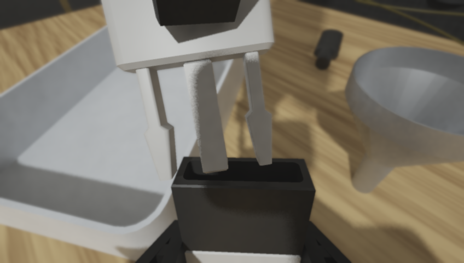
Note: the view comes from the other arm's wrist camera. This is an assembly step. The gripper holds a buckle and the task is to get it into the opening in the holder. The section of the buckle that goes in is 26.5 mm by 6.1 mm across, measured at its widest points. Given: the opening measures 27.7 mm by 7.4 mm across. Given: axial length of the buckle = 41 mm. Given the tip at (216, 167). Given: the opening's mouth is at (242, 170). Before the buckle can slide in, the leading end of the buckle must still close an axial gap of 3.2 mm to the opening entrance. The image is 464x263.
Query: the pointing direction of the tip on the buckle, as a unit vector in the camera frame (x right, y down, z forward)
[0.15, 0.97, 0.18]
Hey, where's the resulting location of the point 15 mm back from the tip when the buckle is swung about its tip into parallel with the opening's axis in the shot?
(212, 105)
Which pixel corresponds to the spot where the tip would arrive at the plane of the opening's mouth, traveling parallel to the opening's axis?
(217, 178)
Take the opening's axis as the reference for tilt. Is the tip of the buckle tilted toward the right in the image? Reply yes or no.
yes
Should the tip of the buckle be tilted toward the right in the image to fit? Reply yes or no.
no
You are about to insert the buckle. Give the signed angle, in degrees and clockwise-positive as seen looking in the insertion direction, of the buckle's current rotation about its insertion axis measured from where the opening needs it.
-7°
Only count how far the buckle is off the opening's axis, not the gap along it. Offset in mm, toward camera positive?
2.6 mm
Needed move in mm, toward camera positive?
-2.6 mm
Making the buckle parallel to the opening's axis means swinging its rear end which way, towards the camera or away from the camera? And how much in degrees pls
20° towards
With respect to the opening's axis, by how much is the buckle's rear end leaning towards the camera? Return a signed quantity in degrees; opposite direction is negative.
-20
